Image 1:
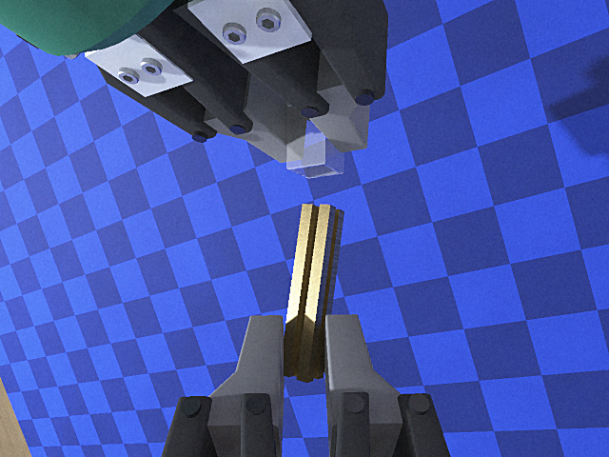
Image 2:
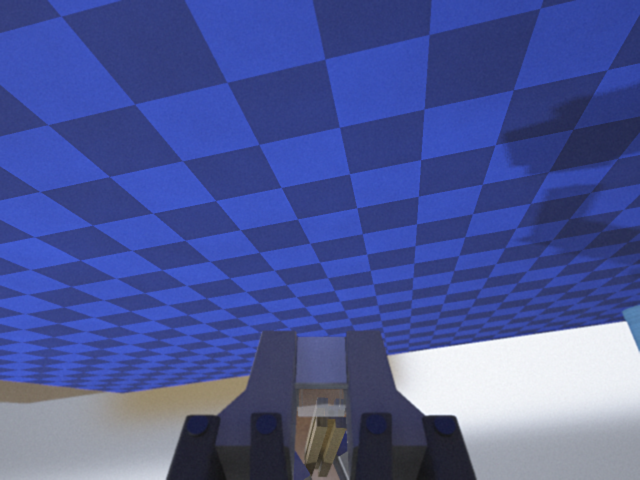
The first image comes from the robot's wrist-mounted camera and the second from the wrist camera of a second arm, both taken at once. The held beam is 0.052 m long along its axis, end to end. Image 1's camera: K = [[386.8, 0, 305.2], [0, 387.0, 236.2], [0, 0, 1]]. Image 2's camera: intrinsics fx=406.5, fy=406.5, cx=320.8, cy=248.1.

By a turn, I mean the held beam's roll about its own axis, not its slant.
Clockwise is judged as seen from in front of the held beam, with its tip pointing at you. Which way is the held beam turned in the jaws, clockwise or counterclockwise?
clockwise
